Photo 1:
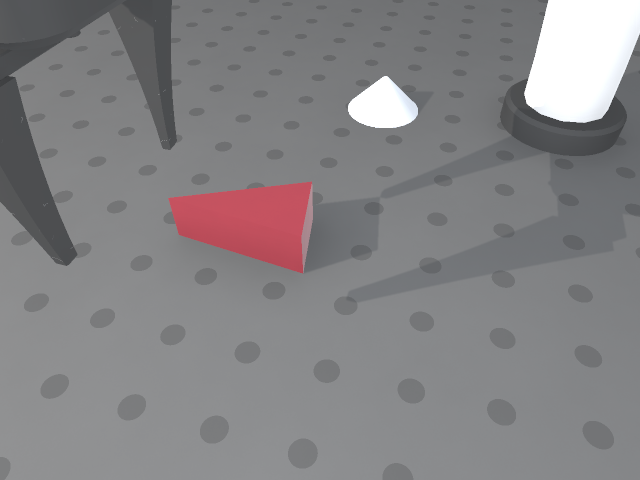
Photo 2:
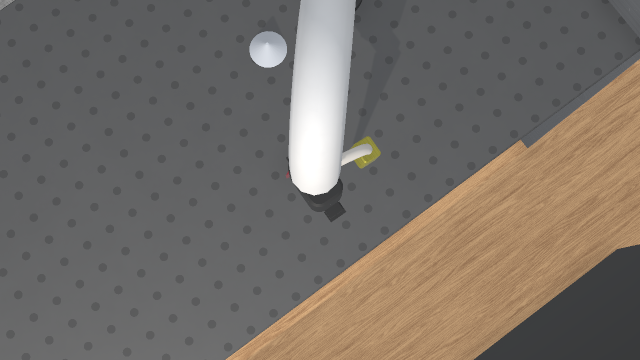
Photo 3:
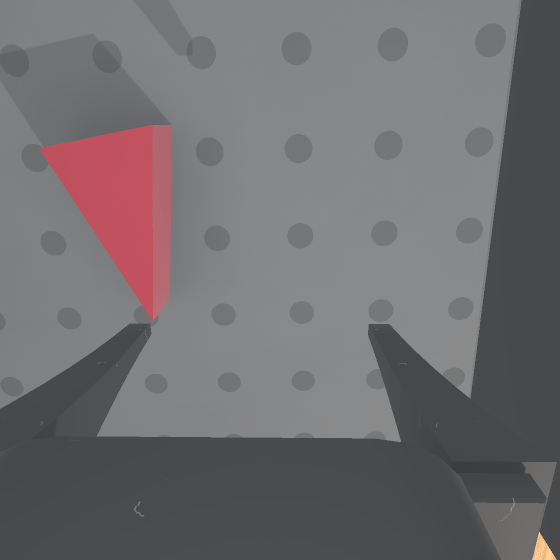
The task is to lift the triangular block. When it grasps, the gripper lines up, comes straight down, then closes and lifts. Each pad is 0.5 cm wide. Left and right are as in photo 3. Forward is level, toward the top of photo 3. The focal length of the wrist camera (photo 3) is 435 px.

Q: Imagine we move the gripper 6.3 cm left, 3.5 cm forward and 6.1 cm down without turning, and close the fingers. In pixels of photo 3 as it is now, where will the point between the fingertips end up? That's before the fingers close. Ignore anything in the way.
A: (126, 197)

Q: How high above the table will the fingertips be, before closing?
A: 1.8 cm

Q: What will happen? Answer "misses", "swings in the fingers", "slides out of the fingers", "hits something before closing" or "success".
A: success

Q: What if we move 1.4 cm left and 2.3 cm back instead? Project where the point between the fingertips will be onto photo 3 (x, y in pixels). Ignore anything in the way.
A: (219, 385)

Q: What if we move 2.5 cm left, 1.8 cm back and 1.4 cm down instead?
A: (198, 353)
